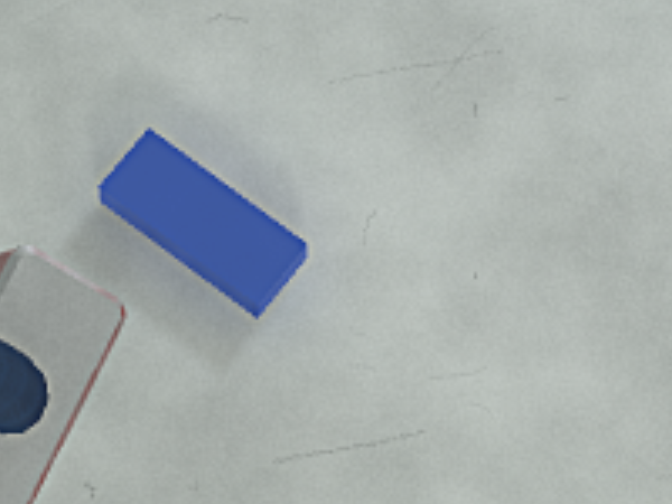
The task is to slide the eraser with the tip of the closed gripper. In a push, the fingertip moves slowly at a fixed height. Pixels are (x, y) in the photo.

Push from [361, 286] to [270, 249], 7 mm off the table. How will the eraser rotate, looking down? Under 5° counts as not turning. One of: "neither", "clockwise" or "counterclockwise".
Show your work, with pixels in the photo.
In the photo, it goes mostly left.
The center of mass is at [202, 222].
The push's line passes through the center of mass.
Pushing left, through the center of mass, slides it with almost no turn.
Answer: neither
